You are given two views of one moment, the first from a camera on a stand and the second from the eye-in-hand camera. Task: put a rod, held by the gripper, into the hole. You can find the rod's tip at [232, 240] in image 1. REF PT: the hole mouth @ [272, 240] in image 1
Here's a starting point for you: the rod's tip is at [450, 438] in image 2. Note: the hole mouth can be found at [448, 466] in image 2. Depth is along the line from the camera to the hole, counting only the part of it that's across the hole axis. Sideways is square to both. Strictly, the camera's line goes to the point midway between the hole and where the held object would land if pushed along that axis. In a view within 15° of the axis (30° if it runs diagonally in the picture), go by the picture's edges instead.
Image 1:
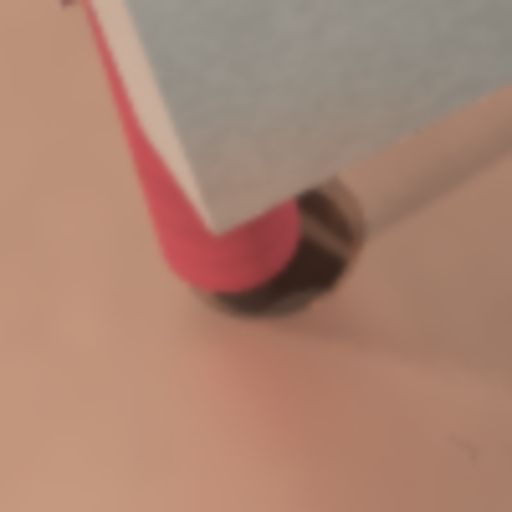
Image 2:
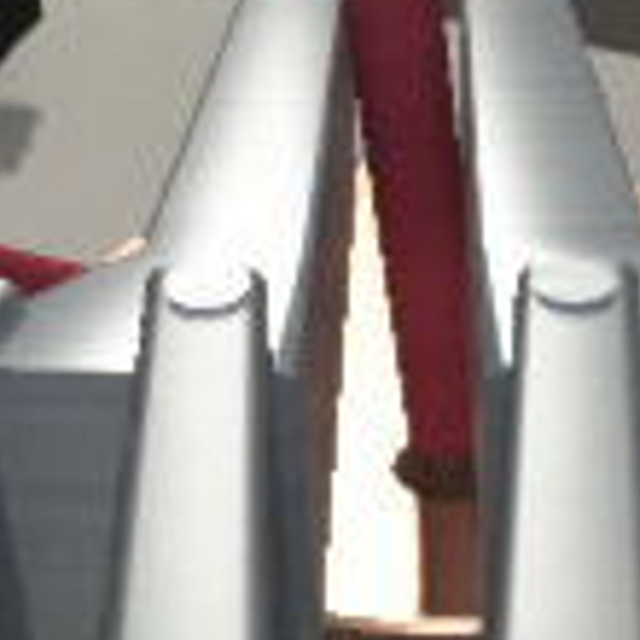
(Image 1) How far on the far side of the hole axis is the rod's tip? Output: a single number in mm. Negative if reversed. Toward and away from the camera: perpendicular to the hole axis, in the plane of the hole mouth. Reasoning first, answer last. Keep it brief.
Image 1: tip at [232, 240], hole at [272, 240]
Image 2: tip at [450, 438], hole at [448, 466]
Let g be the gap along the axis, d the offset away from image 1's camera, and s the offset to the right in image 1
s ≈ -2.2 mm
In image 1 it looks 0.8 mm out along the axis: 0.58 g + 0.81 d + 0.01 s = 0.8
In image 2 it looks 2.8 mm out along the axis: 0.8 g - 0.11 d - 0.59 s = 2.8
Solving: g = 1.8 mm, d = -0.3 mm
=> -0.3
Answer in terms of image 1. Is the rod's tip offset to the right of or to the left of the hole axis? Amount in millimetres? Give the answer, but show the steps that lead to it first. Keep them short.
Tip at [232, 240], hole at [272, 240]
Gap along the axis ≈ 1.8 mm
Pushed straight in, it lands at [238, 256]
Its miss has a component of 36.9 px left
Scale that way ≈ 16.8 px/mm
Offset = 36.9 / 16.8 = 2.2 mm
=> left, 2.2 mm
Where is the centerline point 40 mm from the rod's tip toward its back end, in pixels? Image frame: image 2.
[401, 71]
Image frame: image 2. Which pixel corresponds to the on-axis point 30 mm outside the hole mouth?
[445, 195]
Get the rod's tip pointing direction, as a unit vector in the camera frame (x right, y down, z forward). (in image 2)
[0.10, 0.90, 0.41]
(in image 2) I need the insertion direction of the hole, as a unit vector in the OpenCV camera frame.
[0.01, 0.92, 0.39]
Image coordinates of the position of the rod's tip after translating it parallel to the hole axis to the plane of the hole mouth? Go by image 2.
[450, 453]
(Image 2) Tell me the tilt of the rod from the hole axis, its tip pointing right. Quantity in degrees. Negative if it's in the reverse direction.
5
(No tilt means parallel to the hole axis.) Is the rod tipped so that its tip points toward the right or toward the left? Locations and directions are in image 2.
Its tip points toward the right.
